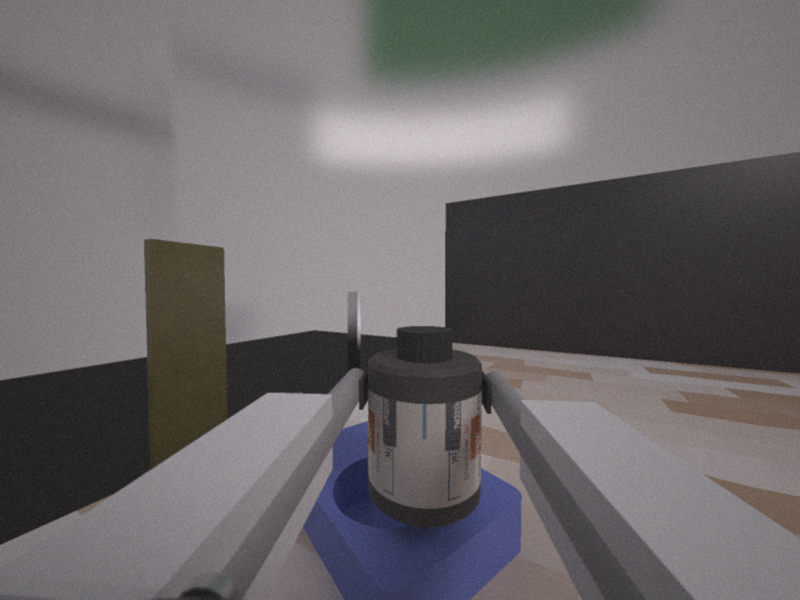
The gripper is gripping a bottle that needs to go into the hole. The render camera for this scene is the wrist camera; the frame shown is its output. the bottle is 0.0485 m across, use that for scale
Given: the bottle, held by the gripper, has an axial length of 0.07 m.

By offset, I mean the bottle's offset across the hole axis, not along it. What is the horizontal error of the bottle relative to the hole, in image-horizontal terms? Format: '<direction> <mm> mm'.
right 15 mm

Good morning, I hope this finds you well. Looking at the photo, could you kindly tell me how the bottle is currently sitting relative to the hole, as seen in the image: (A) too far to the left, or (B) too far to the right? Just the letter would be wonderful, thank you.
B

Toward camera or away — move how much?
12 mm away from the camera.

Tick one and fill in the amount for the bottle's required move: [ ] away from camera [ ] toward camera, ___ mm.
Away from camera, 12 mm
